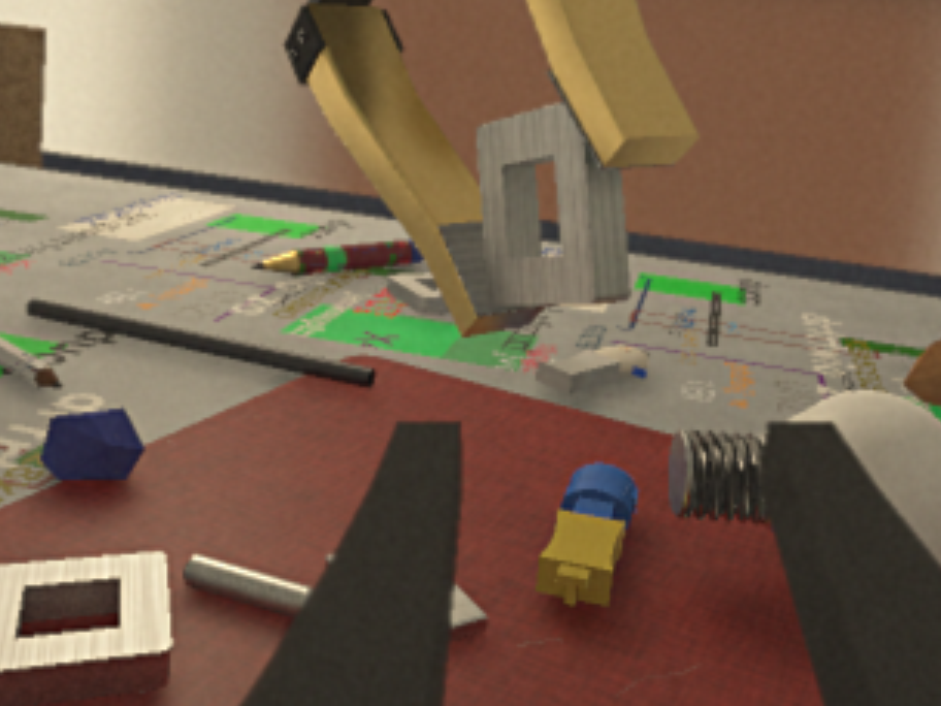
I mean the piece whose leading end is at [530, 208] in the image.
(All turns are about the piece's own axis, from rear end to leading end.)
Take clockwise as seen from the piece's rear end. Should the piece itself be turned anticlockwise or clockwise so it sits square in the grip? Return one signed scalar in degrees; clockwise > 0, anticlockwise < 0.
31

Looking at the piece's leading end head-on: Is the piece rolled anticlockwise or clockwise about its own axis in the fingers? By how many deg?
31° clockwise

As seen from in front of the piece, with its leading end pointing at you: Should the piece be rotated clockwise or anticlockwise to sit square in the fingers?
Anticlockwise

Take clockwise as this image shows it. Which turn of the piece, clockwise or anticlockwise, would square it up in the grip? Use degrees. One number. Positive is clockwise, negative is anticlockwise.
-31
